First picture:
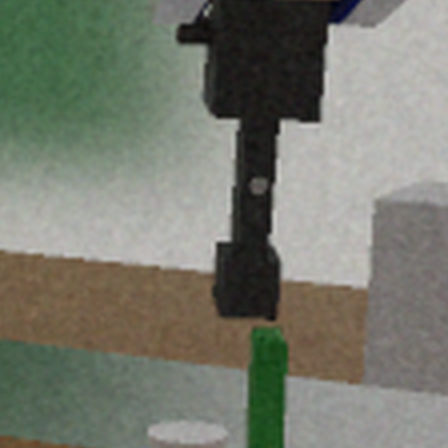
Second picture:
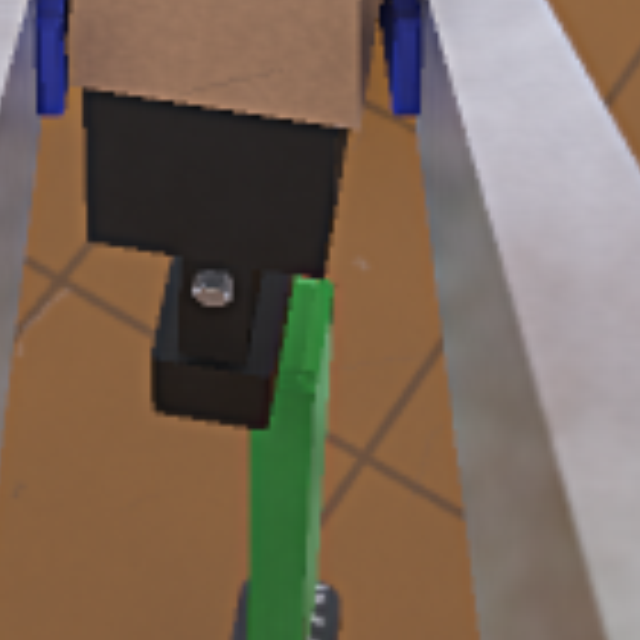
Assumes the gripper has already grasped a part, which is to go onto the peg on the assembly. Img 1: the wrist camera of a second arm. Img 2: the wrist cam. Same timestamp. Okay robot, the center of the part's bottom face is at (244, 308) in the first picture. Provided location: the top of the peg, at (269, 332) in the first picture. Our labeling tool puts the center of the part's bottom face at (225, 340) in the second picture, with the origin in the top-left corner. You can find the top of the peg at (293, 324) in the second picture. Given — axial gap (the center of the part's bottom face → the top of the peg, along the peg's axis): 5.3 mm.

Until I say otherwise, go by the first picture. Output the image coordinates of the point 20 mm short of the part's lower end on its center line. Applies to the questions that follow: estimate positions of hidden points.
(253, 189)
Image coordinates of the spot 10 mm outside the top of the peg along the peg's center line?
(272, 274)
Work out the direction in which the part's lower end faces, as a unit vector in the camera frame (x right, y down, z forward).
[-0.05, 0.96, 0.28]
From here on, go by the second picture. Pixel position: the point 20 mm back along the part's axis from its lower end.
(230, 213)
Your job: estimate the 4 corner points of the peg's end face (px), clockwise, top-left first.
(275, 267), (332, 276), (312, 383), (253, 373)
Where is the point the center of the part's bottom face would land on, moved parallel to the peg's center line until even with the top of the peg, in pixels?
(225, 373)
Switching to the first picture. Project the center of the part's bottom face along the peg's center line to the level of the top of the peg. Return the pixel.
(242, 339)
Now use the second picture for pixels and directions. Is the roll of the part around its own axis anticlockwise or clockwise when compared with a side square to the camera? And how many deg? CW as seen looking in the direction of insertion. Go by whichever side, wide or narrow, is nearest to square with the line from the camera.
8° clockwise
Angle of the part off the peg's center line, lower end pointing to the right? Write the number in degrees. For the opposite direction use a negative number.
-1
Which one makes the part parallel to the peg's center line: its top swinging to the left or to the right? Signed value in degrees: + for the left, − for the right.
1
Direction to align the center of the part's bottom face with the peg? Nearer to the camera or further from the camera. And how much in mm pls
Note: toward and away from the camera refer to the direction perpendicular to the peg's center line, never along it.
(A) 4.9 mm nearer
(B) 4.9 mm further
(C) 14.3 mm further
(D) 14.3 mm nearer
B
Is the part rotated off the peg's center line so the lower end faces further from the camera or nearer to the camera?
Further
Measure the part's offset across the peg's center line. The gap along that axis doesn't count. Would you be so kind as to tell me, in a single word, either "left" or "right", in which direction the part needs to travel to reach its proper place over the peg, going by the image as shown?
right
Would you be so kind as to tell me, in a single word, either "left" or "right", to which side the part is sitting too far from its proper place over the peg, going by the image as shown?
left
